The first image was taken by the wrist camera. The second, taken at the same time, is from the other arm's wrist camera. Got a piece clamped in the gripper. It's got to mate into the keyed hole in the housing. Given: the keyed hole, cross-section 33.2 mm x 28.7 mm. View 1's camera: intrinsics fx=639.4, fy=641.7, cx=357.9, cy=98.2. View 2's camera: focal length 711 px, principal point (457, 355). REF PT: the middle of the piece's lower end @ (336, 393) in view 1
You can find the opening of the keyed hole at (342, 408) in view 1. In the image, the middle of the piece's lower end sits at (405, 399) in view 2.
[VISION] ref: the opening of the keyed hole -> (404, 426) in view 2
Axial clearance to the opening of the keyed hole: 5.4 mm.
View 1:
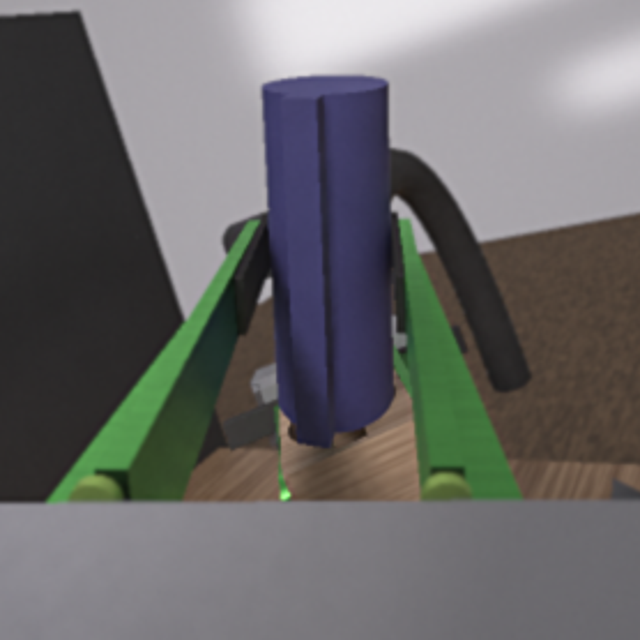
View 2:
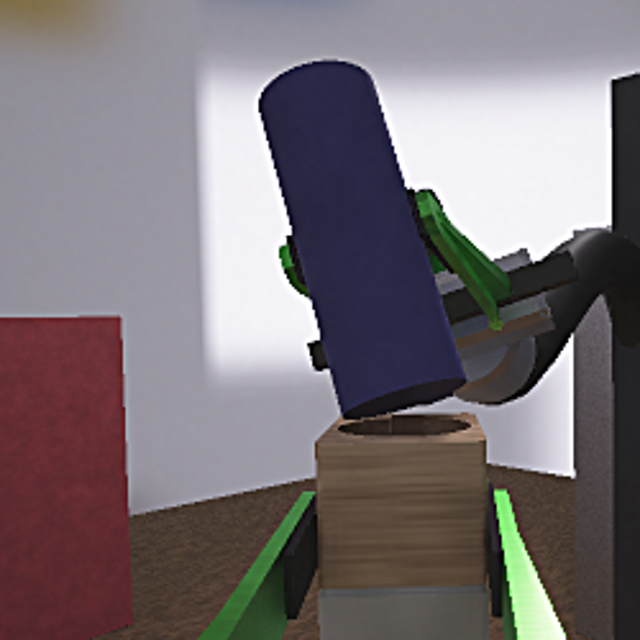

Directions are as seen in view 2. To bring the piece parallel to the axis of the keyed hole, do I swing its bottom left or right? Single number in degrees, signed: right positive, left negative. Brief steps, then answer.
Bottom at (405, 399)
50 mm back along its center line: (345, 196)
If it were straight, that would be at (401, 169)
The difference has a component of 58.2 px left
At about 4.47 px/mm, that's 58.2 / 4.47 = 13.0 mm
Its back end leans asin(13.0 / 50) = 15° that way, so its bottom points right
=> -15
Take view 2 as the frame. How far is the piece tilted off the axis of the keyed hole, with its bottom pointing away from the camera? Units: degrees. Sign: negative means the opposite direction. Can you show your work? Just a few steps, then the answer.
If it were straight, the piece would be seen about 84° from end-on
It's seen about 99° from end-on
Its back end leans 99 - 84 = 15° away from the camera, so its bottom points towards the camera
=> -15
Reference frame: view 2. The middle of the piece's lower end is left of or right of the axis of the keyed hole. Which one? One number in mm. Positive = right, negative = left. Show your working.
Bottom at (405, 399), keyed hole at (404, 426)
Gap along the axis ≈ 5.4 mm
Pushed straight in, it lands at (405, 424)
Its miss has a component of 0.9 px right
Scale that way ≈ 4.6 px/mm
Offset = 0.9 / 4.6 = 0.2 mm
=> 0.2
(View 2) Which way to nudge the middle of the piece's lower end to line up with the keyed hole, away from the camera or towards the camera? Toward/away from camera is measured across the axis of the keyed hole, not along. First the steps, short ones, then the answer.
View 2: bottom at (405, 399), keyed hole at (404, 426)
View 1: bottom at (336, 393), keyed hole at (342, 408)
Let g be the gap along the axis, d the offset away from view 2's camera, and s the offset to the right in view 2
s ≈ 0.2 mm
In view 2 it looks 5.8 mm out along the axis: 0.99 g + 0.15 d = 5.8
In view 1 it looks 3.8 mm out along the axis: 0.93 g - 0.37 d - 0.01 s = 3.8
Solving: g = 5.4 mm, d = 3.2 mm
=> towards
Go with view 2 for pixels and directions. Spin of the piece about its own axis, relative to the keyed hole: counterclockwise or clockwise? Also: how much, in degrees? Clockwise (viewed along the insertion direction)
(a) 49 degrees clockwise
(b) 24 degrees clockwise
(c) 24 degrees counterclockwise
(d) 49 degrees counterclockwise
b
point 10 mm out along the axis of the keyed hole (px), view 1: (328, 370)
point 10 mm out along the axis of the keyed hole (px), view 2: (404, 379)
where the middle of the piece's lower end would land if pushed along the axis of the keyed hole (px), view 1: (343, 414)
